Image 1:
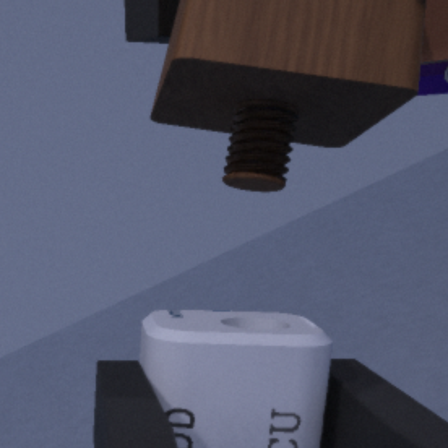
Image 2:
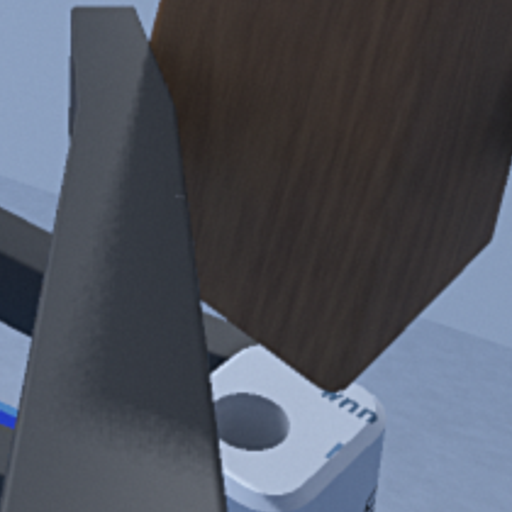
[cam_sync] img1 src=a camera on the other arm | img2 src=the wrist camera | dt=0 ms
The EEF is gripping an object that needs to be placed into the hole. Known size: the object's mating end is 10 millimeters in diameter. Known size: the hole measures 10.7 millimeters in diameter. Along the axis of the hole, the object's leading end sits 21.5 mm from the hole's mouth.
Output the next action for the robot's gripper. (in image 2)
Tilt the object's back end 6° left and 13° away from the camera, pivoting on its tip. Move the object 3 mm left. Then push it straight in.
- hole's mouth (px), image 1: [255, 323]
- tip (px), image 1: [252, 185]
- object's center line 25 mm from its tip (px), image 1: [282, 23]
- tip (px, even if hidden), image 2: [280, 290]
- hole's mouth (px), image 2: [248, 421]
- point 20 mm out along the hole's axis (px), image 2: [256, 299]
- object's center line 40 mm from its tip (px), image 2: [343, 44]
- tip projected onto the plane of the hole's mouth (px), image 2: [269, 421]
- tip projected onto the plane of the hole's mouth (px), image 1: [240, 320]
